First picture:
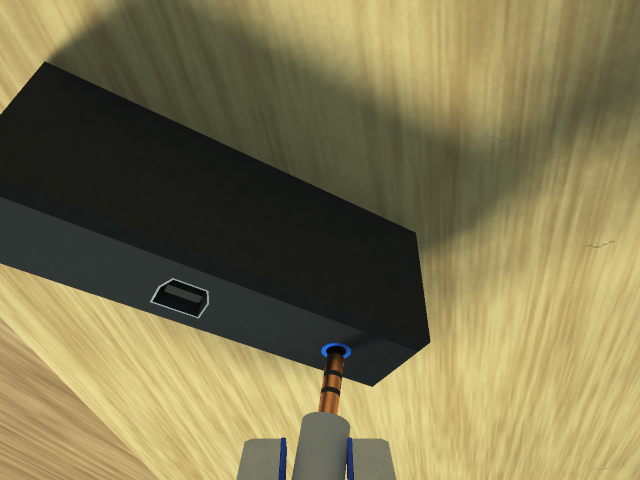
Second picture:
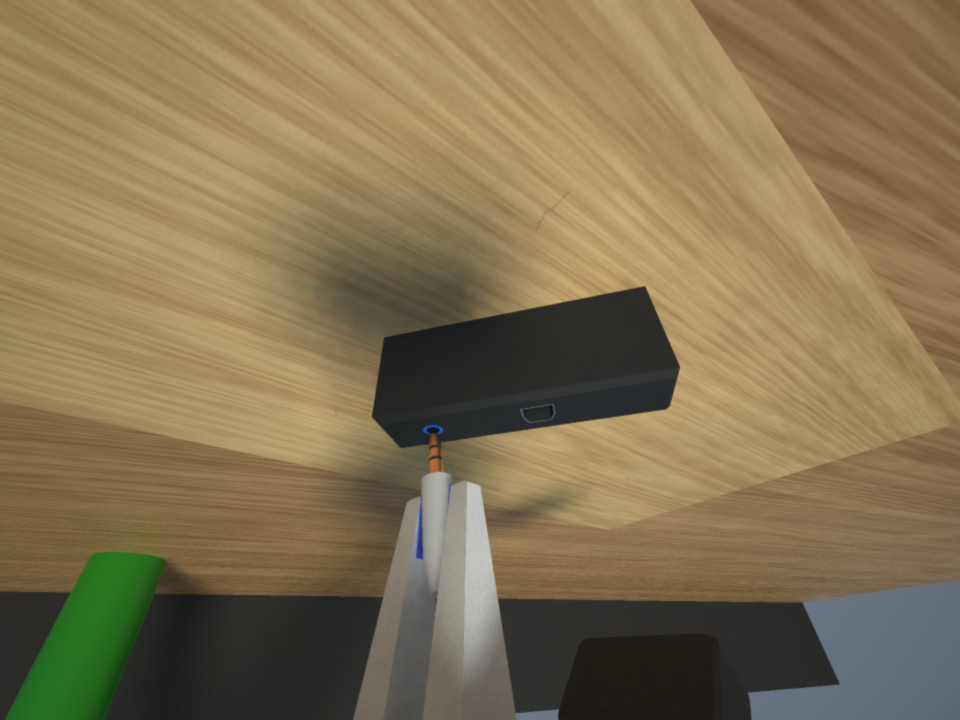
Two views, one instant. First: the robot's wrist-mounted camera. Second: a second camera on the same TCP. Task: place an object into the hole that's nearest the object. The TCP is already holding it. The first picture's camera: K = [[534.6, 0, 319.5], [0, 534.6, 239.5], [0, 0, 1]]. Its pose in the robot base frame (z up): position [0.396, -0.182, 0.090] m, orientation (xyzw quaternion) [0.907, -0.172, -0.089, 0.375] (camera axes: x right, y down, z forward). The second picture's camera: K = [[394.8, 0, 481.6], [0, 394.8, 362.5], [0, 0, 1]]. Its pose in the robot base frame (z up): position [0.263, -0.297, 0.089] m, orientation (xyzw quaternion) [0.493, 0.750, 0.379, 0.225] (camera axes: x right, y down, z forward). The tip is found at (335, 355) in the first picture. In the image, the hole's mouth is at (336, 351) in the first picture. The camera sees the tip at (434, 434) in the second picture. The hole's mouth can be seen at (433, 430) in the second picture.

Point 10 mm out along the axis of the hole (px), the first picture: (335, 398)
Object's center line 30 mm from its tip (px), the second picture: (440, 540)
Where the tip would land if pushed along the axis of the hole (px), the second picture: (434, 430)
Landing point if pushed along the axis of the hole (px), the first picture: (335, 349)
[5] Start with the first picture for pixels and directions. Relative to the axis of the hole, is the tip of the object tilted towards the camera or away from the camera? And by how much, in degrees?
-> Away, 1°
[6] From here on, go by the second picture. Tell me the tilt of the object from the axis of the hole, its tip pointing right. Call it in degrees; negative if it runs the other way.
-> -5
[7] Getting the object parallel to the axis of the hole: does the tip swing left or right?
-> Right
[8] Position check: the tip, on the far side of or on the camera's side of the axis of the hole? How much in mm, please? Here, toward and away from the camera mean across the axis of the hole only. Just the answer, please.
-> 0 mm
